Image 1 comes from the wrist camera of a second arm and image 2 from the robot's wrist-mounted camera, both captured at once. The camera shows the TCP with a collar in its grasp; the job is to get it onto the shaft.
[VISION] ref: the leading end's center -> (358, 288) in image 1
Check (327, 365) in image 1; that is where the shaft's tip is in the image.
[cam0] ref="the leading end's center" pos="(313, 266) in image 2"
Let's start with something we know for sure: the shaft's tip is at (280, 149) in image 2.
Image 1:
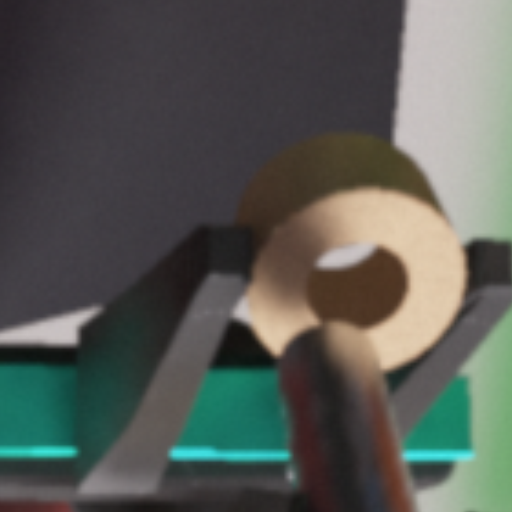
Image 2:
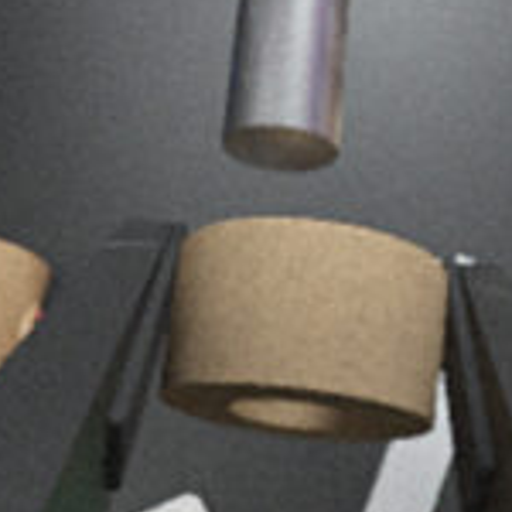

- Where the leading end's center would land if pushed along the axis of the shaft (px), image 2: (321, 169)
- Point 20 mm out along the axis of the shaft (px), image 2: (262, 343)
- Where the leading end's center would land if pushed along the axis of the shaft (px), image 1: (371, 338)
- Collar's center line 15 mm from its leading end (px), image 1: (337, 226)
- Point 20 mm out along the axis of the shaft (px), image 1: (308, 273)

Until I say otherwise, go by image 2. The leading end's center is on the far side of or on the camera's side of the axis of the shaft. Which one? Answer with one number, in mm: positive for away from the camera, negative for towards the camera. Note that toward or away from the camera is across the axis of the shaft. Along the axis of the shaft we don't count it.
4.1
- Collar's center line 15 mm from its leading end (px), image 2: (296, 412)

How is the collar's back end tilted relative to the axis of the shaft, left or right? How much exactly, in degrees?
Left, 2°

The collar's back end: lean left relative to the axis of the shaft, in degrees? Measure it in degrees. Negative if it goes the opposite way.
2
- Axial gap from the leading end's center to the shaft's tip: 10.6 mm

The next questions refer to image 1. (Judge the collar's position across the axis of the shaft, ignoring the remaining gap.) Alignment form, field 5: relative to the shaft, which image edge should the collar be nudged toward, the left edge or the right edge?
Left edge
